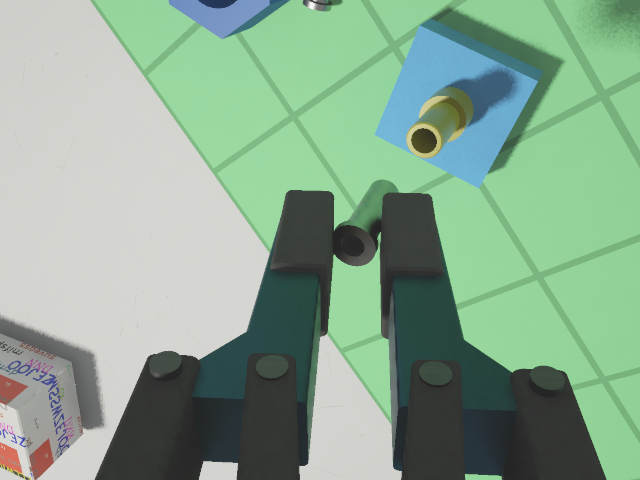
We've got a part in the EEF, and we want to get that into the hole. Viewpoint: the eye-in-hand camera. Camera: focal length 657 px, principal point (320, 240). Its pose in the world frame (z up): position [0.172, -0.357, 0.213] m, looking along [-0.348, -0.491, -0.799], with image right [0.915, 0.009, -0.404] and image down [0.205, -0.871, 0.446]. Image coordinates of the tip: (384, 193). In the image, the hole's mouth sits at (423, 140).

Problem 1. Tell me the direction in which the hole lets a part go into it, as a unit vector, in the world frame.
[0.00, 0.00, -1.00]
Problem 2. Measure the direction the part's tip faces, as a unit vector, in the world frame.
[-0.06, 0.06, -1.00]
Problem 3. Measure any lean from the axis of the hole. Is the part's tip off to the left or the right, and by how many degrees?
The left, 3°
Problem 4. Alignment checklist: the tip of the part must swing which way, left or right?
right
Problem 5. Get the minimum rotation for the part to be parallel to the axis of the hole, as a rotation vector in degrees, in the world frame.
[-3, -3, 0]
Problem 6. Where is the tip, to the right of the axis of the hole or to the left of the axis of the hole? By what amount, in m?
right, 0.0019 m
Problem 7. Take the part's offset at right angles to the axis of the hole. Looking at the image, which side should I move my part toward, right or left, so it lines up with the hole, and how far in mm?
Left, 1.9 mm
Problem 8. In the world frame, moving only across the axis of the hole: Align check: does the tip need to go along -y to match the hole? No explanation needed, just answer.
yes
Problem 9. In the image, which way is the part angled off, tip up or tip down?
Tip up
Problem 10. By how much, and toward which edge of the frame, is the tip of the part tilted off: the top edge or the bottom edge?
3° toward the top edge
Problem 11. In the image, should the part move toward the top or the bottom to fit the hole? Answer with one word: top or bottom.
bottom
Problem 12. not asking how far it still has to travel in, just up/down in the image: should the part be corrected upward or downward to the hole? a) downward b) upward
a
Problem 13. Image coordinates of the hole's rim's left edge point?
(411, 139)
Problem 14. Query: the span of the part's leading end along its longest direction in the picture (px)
31 px
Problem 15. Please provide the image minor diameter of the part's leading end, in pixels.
27 px
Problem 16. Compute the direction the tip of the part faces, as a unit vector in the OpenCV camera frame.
[0.35, -0.50, 0.79]
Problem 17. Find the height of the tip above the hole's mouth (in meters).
0.0398 m
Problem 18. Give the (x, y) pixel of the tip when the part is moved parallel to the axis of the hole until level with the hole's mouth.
(430, 137)
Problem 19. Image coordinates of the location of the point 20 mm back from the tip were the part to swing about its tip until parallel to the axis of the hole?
(352, 231)
